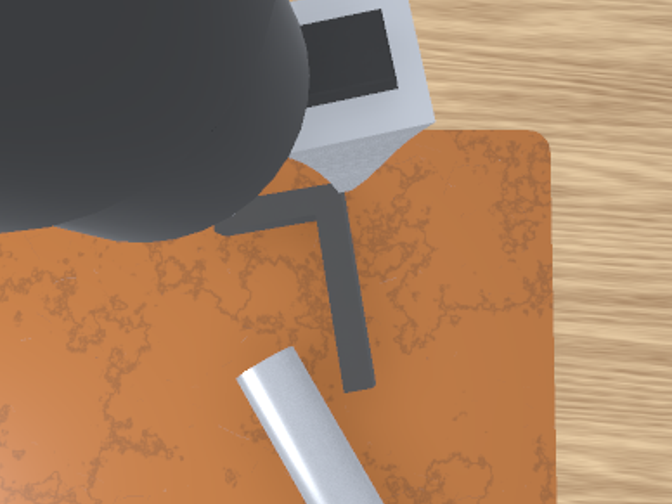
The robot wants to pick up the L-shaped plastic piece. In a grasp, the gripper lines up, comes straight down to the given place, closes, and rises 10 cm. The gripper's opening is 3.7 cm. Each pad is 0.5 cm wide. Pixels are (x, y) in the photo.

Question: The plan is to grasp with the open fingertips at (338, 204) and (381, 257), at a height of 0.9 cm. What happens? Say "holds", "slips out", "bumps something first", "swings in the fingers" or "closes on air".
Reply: bumps something first
